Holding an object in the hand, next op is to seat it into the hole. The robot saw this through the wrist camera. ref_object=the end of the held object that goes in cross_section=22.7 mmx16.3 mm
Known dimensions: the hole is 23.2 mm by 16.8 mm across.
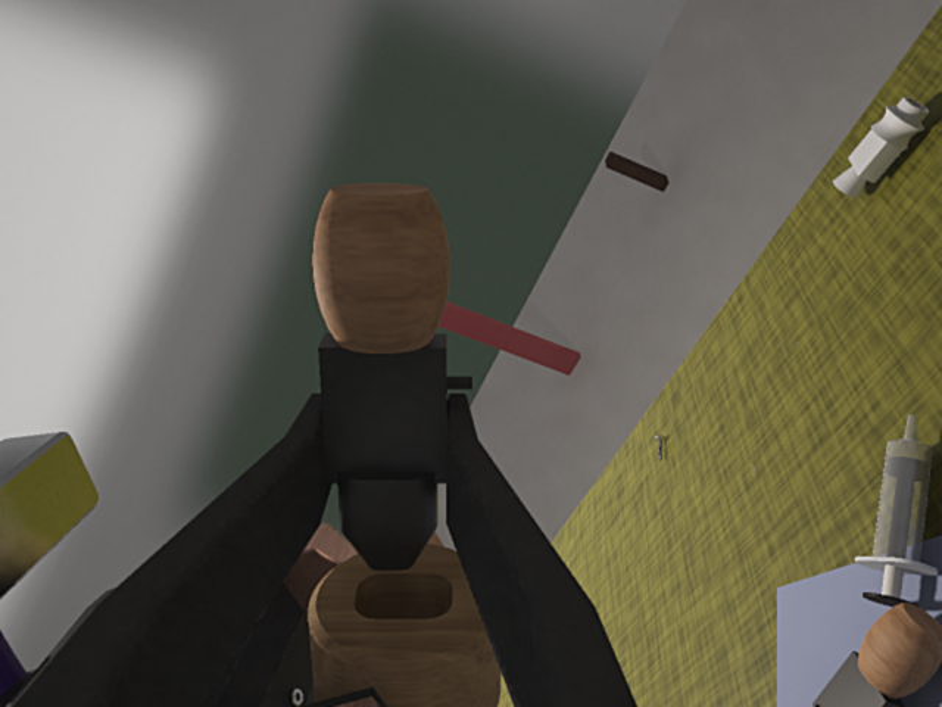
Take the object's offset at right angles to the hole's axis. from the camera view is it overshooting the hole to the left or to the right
to the left

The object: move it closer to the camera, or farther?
Closer
